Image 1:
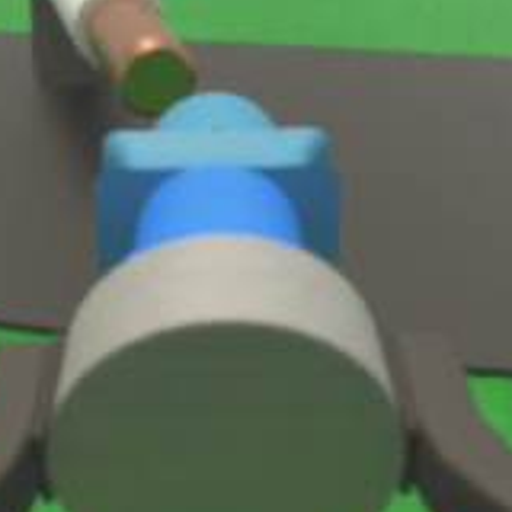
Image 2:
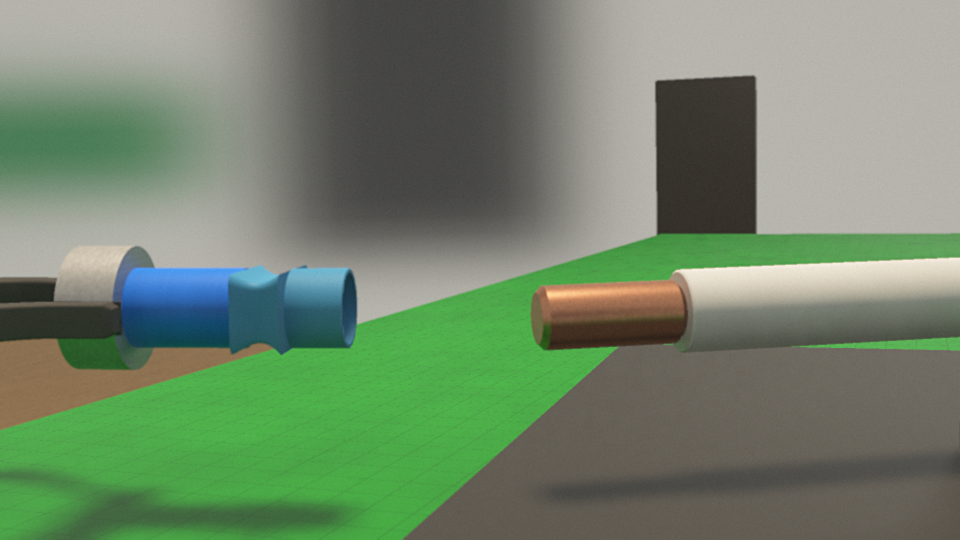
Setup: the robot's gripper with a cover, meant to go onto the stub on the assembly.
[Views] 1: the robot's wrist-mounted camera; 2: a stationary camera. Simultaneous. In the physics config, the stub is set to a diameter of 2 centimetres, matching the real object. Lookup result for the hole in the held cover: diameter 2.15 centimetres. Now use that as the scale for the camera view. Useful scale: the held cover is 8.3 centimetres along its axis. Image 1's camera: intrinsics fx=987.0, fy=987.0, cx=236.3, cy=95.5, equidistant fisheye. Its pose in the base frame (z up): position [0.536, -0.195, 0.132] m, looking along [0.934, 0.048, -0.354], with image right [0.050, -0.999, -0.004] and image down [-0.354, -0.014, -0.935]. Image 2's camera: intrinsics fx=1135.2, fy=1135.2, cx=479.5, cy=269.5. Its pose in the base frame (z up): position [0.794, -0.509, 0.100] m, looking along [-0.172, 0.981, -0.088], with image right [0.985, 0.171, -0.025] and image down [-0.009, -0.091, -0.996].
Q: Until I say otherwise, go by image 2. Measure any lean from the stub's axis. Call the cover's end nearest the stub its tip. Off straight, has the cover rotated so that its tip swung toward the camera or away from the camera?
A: Toward the camera

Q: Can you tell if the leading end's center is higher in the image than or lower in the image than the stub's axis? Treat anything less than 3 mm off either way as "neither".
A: Higher

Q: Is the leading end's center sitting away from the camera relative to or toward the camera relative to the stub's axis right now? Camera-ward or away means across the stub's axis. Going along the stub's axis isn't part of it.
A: Away

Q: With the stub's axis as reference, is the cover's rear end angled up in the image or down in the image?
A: Up

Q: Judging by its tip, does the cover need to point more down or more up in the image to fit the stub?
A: up
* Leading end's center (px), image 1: (215, 155)
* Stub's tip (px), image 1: (157, 80)
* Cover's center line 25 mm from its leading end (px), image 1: (217, 219)
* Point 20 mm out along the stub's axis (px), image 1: (178, 110)
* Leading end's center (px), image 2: (349, 308)
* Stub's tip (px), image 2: (536, 318)
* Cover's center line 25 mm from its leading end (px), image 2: (268, 308)
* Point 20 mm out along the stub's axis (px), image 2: (472, 321)
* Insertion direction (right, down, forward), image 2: [0.98, -0.04, 0.18]
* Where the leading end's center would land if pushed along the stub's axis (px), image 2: (534, 299)
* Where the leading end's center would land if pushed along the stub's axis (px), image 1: (145, 59)

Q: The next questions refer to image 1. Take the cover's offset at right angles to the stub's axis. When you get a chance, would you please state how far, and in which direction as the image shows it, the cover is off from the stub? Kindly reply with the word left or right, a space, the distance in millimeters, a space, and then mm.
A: left 2.7 mm

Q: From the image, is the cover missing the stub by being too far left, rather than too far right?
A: Yes
